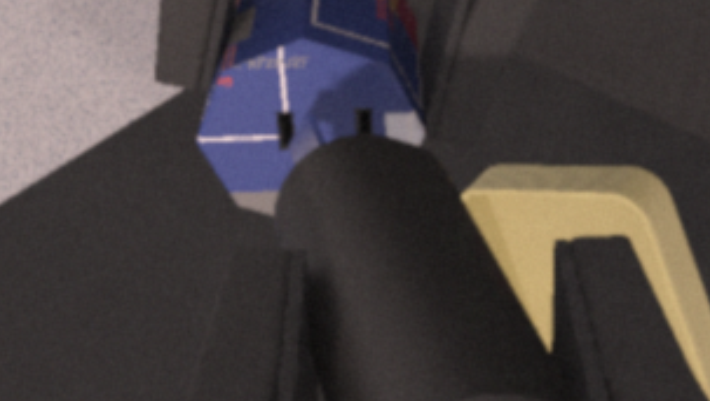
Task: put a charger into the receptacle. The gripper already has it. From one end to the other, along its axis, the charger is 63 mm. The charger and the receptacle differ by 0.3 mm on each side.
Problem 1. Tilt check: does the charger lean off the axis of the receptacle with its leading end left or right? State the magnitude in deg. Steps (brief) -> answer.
Leading end at (336, 139)
30 mm back along its center line: (392, 270)
If it were straight, that would be at (329, 285)
The difference has a component of 61.8 px right
At about 7.71 px/mm, that's 61.8 / 7.71 = 8.0 mm
Its rear end leans asin(8.0 / 30) = 15° that way, so its leading end points left
=> 15 degrees left

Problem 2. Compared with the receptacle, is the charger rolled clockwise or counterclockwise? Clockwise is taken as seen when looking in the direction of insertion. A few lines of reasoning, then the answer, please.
Across its leading end, its midline runs from (328, 156) to (345, 123)
Matched to the receptacle, that would run from (338, 156) to (335, 122)
So it's rolled about 30° clockwise
=> clockwise

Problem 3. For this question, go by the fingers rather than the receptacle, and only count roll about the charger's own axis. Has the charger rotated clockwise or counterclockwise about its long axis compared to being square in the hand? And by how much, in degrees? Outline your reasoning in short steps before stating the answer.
Across its leading end, its midline runs from (328, 156) to (345, 123)
Square in the fingers, that would run from (337, 156) to (335, 122)
So it's rolled about 30° clockwise
=> 30 degrees clockwise

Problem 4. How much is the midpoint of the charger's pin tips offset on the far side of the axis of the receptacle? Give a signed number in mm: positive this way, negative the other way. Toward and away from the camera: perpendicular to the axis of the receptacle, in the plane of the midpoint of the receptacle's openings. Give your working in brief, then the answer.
Leading end at (336, 139), receptacle at (325, 129)
Gap along the axis ≈ 5.7 mm
Pushed straight in, it lands at (337, 117)
Its miss has a component of 12.2 px closer to the camera
Scale that way ≈ 5.12 px/mm
Offset = 12.2 / 5.12 = 2.4 mm
=> -2.4

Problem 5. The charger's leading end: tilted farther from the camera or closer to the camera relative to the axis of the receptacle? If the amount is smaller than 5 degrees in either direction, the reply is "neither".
neither

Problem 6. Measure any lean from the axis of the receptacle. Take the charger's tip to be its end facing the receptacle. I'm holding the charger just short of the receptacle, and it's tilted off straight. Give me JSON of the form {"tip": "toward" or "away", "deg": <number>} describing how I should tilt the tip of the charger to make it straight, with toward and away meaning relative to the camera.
{"tip": "toward", "deg": 4}

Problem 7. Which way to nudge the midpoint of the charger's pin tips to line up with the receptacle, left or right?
left
